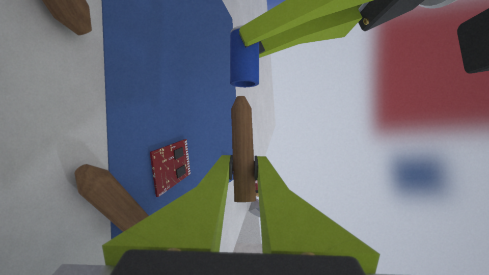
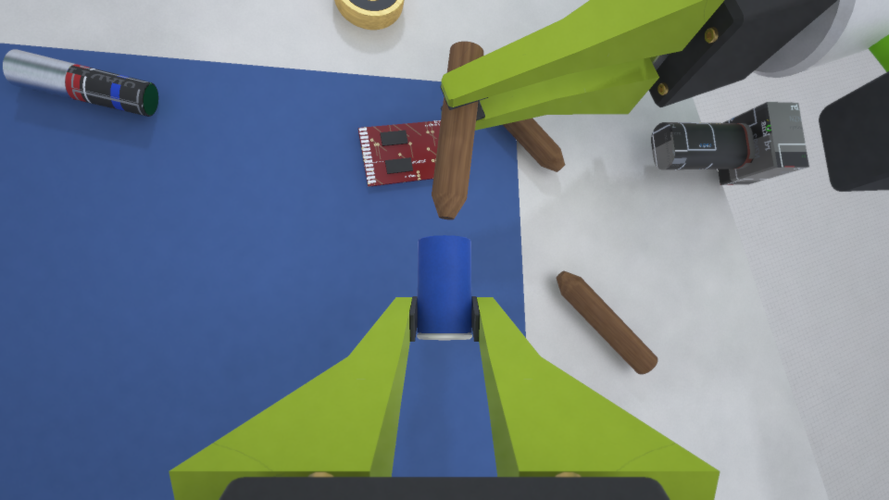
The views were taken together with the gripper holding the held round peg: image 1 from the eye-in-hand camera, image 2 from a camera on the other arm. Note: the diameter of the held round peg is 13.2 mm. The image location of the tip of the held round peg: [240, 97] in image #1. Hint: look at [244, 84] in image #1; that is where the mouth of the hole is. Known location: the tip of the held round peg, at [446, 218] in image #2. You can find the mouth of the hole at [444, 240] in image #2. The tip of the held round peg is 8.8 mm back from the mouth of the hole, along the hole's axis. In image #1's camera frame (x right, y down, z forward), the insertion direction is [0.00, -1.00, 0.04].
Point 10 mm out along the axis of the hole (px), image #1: [244, 99]
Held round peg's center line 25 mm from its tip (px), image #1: [242, 134]
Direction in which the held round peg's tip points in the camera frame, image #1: [-0.04, -0.99, 0.16]
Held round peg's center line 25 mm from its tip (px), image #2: [454, 153]
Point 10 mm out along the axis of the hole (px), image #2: [444, 213]
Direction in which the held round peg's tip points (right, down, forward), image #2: [-0.12, 0.99, -0.12]
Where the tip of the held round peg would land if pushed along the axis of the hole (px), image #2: [446, 241]
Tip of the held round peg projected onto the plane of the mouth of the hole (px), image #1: [240, 83]
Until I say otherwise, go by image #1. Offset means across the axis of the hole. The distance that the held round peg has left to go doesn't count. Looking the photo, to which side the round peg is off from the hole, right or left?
Left
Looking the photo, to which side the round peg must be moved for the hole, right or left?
Right
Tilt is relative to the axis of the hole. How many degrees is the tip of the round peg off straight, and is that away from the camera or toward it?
7°, away from the camera
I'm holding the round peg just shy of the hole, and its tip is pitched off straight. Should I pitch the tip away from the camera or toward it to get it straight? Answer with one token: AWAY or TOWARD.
TOWARD
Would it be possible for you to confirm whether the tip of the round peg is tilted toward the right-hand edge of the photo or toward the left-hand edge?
It is tilted toward the left-hand edge.
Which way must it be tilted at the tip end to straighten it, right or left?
right
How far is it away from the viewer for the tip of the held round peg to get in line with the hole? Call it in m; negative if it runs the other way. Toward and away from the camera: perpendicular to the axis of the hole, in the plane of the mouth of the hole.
0.0007
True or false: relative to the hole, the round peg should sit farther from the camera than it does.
True
